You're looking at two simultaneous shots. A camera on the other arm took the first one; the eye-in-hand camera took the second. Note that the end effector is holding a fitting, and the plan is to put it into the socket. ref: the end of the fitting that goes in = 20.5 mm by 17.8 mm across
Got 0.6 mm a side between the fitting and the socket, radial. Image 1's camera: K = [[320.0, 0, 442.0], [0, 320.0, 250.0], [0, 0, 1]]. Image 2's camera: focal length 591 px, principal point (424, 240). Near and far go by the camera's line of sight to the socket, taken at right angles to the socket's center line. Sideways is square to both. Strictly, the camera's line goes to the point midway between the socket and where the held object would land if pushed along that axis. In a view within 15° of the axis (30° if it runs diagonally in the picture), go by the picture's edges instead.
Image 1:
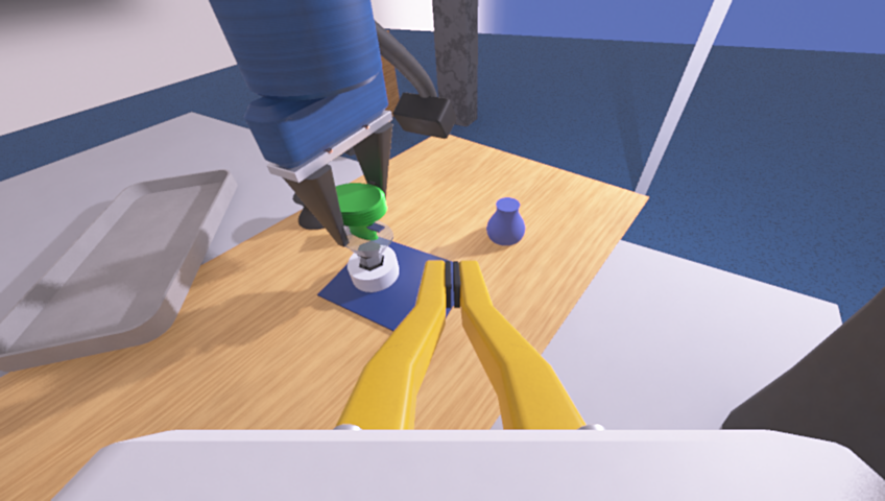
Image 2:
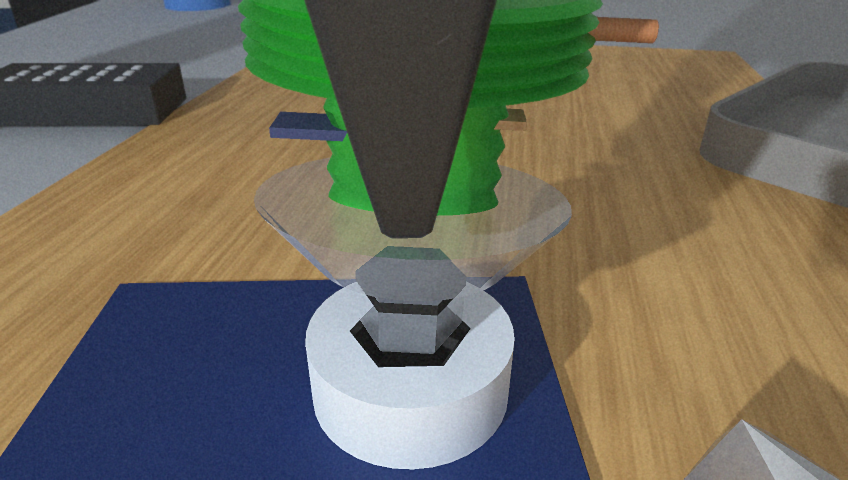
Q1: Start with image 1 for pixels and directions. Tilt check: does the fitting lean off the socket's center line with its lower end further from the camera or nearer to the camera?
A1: Nearer
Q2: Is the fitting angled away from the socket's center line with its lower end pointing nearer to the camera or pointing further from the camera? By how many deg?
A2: 2 degrees nearer
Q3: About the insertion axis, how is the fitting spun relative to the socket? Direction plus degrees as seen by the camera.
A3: CW 4°
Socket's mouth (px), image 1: (371, 261)
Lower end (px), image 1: (371, 259)
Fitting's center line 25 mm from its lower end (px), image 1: (364, 236)
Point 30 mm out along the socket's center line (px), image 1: (363, 234)
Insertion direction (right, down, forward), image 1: [0.07, 0.72, 0.69]
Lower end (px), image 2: (409, 322)
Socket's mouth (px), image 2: (410, 329)
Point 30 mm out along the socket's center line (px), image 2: (408, 194)
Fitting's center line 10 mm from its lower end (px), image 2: (410, 281)
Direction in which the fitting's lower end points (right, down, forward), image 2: [-0.04, 0.84, 0.54]
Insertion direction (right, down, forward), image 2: [0.00, 0.85, 0.52]
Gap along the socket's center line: 2.1 mm
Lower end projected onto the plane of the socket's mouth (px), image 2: (409, 330)
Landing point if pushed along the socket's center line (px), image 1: (372, 261)
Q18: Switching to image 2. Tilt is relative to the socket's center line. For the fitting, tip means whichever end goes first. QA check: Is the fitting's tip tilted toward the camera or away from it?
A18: The tip is tilted 2° away from the camera.
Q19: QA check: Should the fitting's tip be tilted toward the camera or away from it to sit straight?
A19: The tip should be tilted 2° toward the camera.
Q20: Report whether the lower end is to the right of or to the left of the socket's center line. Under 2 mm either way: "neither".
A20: neither
